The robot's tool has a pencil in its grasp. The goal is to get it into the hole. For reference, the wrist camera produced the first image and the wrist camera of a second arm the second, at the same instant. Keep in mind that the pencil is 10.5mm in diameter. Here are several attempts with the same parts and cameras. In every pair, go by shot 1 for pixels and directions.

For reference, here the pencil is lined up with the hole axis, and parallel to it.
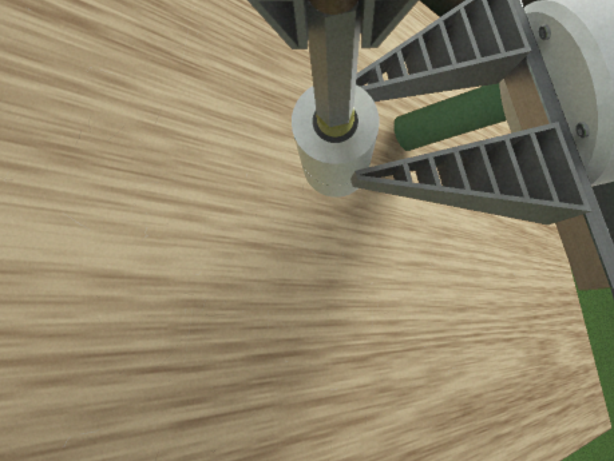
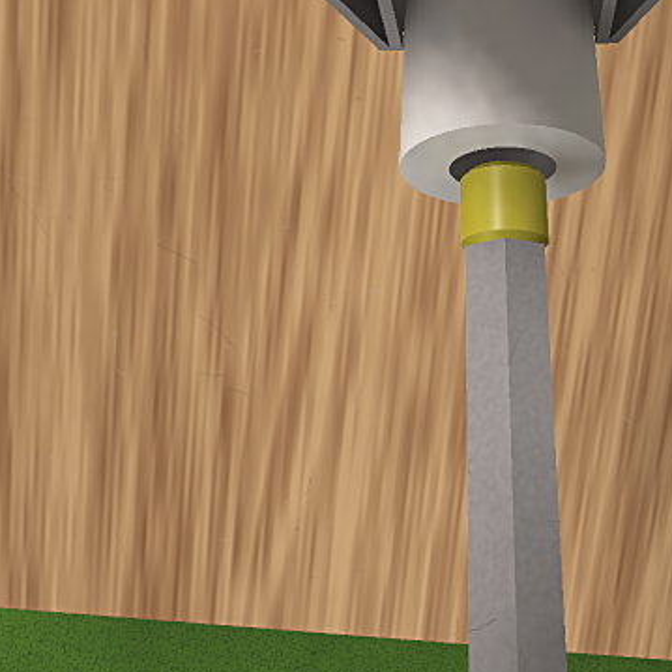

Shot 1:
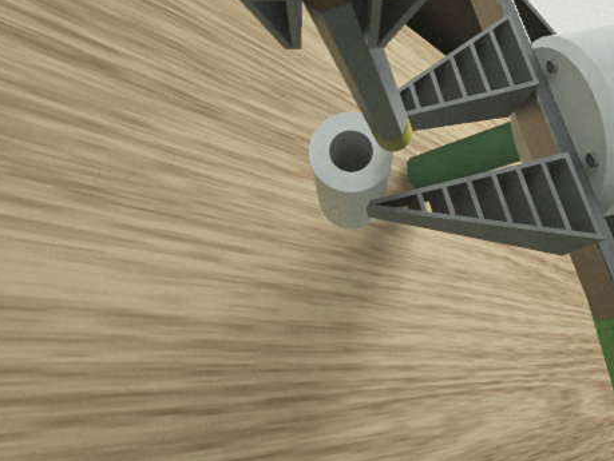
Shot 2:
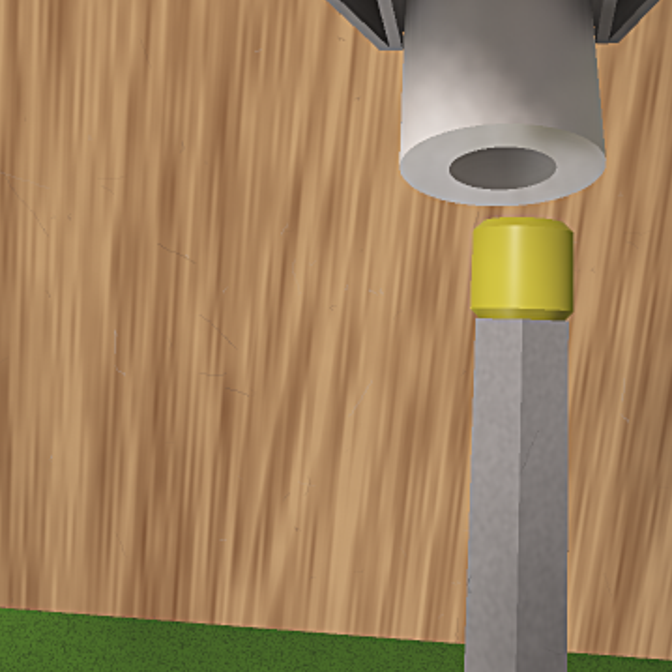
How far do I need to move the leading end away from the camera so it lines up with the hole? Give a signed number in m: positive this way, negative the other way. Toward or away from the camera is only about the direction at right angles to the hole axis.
-0.0023
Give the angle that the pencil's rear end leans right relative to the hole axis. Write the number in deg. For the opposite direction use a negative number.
-12
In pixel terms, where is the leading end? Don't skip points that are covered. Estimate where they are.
[393, 135]
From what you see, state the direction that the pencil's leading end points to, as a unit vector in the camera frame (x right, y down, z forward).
[0.26, 0.36, 0.90]
